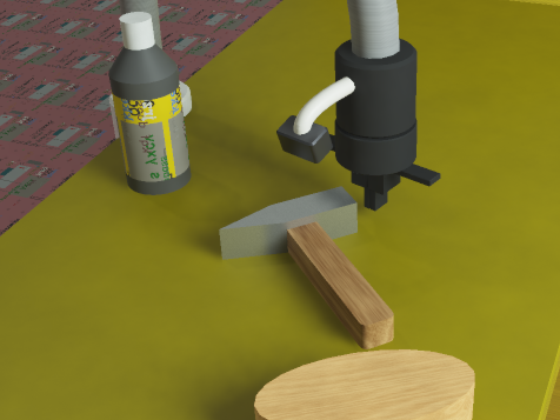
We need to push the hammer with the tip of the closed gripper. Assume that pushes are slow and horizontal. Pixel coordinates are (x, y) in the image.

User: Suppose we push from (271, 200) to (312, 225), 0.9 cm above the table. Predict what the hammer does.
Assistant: It slides, and turns clockwise by about 15° (seen from above).
